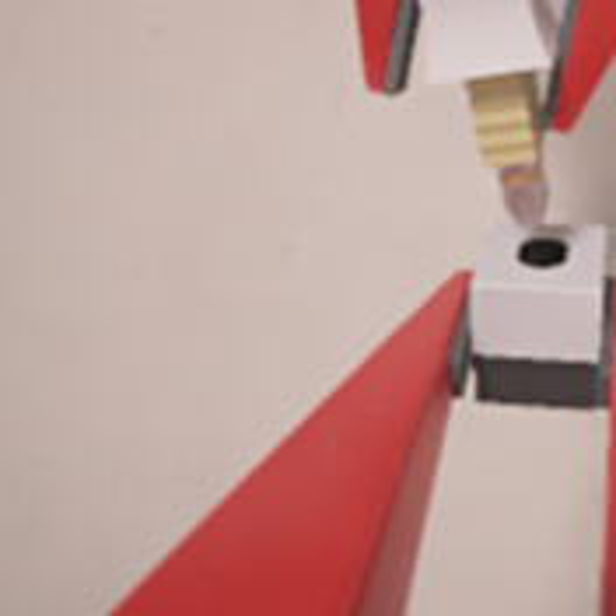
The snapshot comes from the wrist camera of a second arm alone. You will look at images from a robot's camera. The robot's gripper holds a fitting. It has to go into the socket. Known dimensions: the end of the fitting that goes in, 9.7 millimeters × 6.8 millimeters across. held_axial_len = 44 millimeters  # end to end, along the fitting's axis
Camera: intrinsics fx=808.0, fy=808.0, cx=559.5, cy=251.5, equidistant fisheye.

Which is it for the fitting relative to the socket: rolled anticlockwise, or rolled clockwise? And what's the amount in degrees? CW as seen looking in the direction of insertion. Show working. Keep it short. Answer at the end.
Across its tip, its midline runs from (517, 220) to (545, 217)
Matched to the socket, that would run from (517, 220) to (545, 217)
So it's rolled about 0°
Answer: 0°
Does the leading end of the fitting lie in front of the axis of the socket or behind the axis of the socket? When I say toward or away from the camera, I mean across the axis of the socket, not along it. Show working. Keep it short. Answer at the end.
Tip at (531, 218), socket at (543, 252)
Gap along the axis ≈ 7.6 mm
Pushed straight in, it lands at (530, 262)
Its miss has a component of 9.7 px toward the viewer
Scale that way ≈ 2.87 px/mm
Offset = 9.7 / 2.87 = 3.4 mm
Answer: in front
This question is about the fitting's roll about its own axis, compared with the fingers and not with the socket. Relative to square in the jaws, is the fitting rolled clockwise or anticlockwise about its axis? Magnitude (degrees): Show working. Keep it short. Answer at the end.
Across its tip, its midline runs from (517, 220) to (545, 217)
Square in the fingers, that would run from (517, 220) to (545, 217)
So it's rolled about 0°
Answer: 0°
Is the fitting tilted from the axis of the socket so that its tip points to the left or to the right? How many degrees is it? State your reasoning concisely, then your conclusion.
Tip at (531, 218)
30 mm back along its center line: (493, 31)
If it were straight, that would be at (533, 28)
The difference has a component of 39.9 px to the left
At about 7.0 px/mm, that's 39.9 / 7.0 = 5.7 mm
Its tail end leans asin(5.7 / 30) = 11° that way, so its tip points to the right
Answer: 11° right
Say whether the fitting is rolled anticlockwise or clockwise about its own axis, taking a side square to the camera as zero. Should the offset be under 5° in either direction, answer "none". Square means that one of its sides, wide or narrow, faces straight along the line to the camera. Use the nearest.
clockwise
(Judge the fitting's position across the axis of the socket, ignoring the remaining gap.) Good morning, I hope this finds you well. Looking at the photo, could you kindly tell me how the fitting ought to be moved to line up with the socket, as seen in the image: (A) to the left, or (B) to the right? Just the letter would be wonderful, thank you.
B
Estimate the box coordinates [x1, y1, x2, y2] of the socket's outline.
[517, 237, 568, 268]
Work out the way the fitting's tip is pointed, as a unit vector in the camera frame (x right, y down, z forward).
[0.17, 0.88, 0.44]
